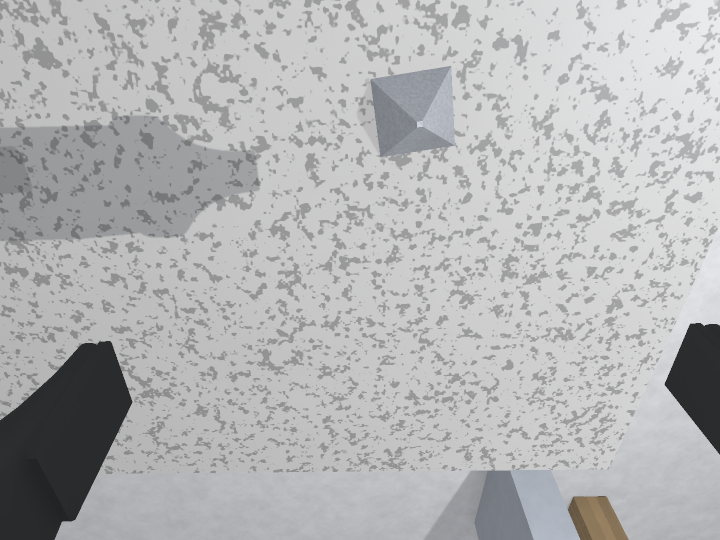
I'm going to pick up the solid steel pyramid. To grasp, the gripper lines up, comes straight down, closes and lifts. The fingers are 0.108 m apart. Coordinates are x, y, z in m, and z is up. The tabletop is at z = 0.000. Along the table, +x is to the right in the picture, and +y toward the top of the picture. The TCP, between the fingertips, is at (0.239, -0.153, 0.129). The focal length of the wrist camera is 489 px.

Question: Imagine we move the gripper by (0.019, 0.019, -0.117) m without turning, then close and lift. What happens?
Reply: It slips out of the fingers as they lift.

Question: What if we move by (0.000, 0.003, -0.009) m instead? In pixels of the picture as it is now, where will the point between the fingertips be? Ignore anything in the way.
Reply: (398, 320)

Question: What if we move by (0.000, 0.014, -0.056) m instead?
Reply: (383, 188)

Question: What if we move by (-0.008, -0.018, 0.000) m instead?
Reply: (360, 426)
